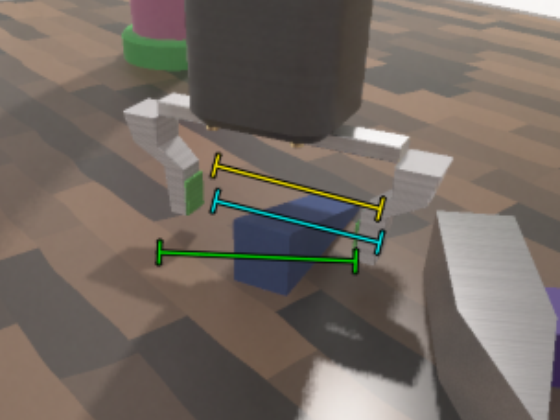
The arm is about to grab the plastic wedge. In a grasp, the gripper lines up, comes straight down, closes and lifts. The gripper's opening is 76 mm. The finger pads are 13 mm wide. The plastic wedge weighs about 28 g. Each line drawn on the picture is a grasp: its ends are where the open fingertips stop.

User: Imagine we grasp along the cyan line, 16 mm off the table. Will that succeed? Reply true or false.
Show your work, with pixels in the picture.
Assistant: Open fingertips: (215, 201) and (379, 242)
Way in: clear.
The fingers overlap it by 5 mm from their tips.
Width at the pads: 23 mm
Once gripped, the pads press on it head-on.
Weight: about 28 g
Center of mass: (293, 234), 1 mm horizontally from the middle of where it's gripped
The pads can hold that.
Answer: true
